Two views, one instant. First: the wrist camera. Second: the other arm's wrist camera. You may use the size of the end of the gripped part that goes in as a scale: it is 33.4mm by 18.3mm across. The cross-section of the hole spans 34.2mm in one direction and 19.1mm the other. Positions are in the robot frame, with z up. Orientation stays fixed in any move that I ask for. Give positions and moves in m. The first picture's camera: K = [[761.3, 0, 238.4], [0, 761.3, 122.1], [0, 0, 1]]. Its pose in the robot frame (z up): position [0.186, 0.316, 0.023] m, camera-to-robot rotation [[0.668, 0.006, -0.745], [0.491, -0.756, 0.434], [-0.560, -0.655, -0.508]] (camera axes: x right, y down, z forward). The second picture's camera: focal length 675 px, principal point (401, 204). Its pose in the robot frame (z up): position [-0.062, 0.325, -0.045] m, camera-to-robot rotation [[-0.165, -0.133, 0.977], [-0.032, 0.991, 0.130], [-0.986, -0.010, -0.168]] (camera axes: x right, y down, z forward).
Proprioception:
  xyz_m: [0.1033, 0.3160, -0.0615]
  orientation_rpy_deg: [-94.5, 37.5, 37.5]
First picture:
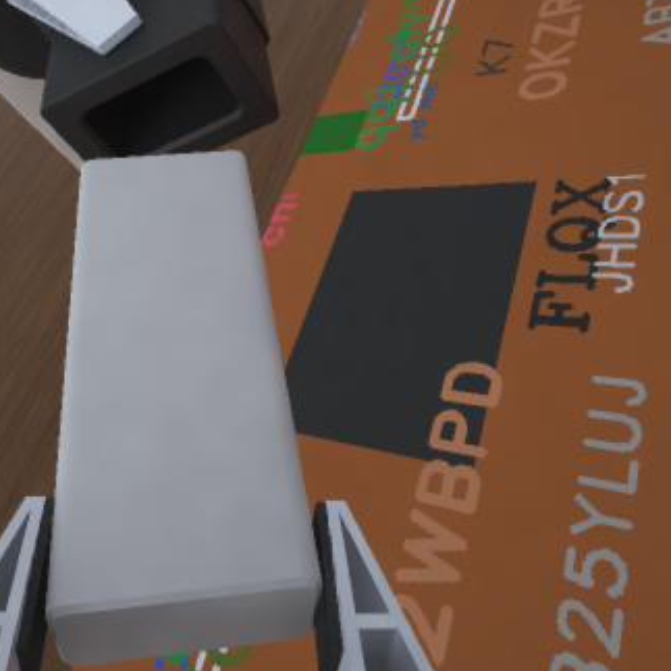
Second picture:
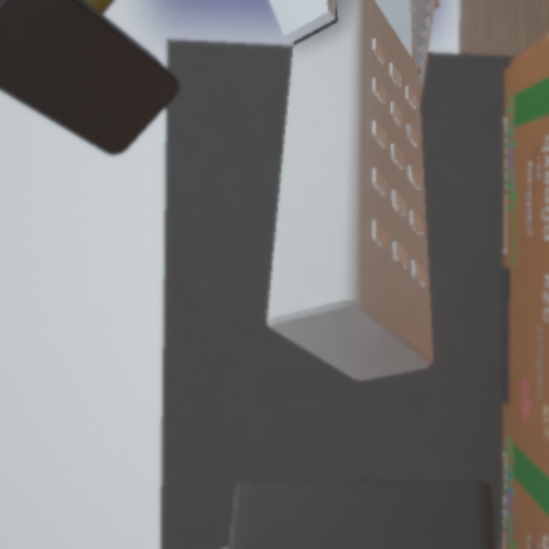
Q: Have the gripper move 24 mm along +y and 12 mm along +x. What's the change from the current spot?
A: [0.0120, 0.0240, 0.0000]
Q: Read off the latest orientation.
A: [-94.5, 37.5, 37.5]
